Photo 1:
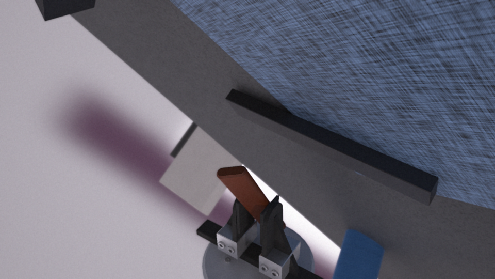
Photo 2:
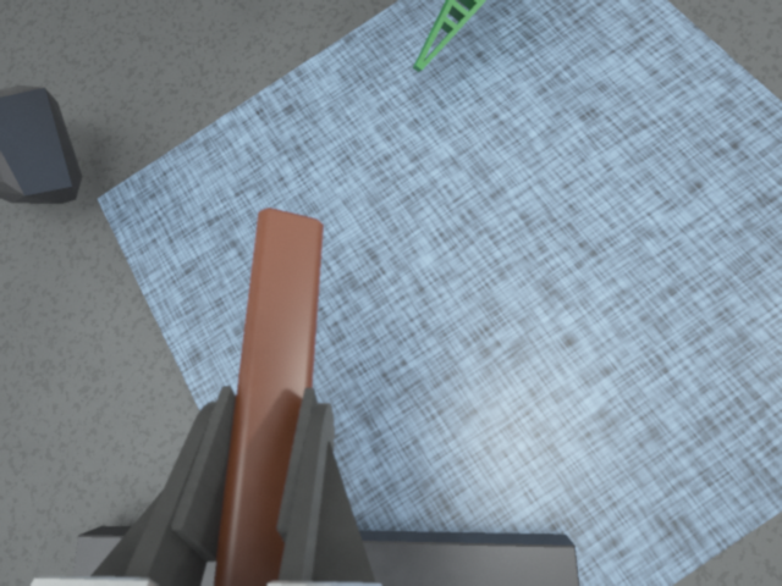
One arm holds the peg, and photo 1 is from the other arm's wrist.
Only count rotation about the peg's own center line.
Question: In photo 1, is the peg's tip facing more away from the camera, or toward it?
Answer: Toward
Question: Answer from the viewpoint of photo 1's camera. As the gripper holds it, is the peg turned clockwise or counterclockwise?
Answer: Counterclockwise
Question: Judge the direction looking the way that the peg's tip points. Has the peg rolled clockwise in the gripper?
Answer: Yes
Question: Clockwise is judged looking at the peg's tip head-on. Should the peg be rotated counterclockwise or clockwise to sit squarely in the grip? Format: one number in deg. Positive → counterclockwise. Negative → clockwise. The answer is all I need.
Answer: -28.3
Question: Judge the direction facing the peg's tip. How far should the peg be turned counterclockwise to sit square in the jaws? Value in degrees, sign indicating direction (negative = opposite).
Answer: -28.3
